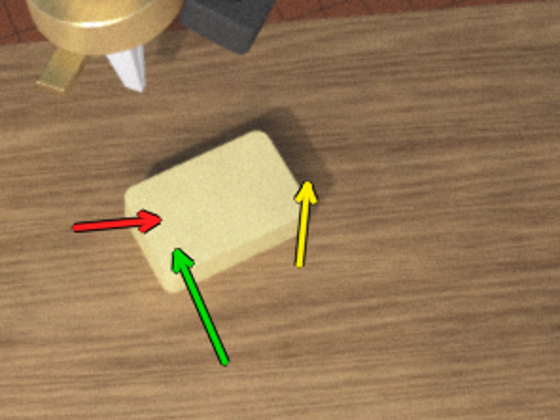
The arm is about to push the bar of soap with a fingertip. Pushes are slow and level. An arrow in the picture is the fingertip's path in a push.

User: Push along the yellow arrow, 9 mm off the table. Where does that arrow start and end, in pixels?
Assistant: From [299, 264] to [307, 185]

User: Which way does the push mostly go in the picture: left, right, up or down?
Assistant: up

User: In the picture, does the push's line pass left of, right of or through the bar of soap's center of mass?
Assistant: Right of it

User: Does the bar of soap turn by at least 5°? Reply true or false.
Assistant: true
